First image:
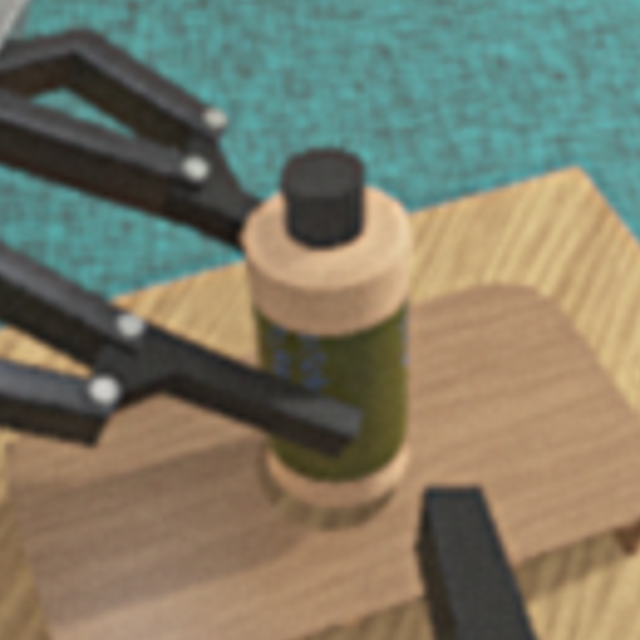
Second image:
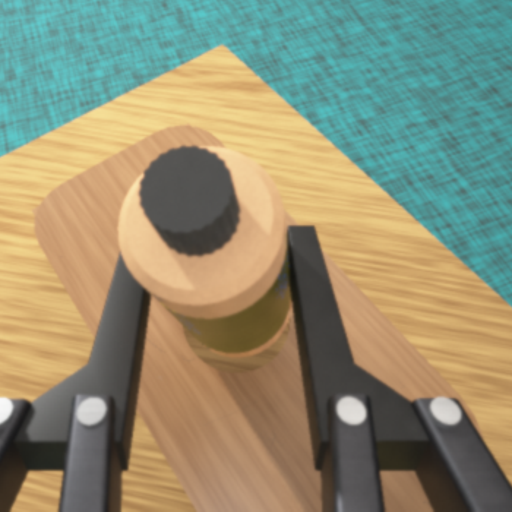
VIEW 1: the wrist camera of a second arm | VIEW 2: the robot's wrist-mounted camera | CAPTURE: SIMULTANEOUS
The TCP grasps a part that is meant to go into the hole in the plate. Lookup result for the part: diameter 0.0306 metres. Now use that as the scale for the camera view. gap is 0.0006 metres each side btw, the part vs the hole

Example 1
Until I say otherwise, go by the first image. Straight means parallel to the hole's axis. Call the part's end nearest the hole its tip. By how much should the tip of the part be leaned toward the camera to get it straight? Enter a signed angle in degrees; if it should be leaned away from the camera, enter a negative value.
-8°
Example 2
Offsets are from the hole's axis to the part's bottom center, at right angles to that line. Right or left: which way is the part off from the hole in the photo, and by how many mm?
Right, 1.9 mm
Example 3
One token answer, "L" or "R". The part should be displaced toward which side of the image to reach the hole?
L
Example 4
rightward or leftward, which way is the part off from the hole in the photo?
rightward
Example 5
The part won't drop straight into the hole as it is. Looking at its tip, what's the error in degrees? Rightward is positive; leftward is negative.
+7°
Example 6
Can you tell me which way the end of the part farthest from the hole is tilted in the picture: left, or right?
Left
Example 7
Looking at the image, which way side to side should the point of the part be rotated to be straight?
Left
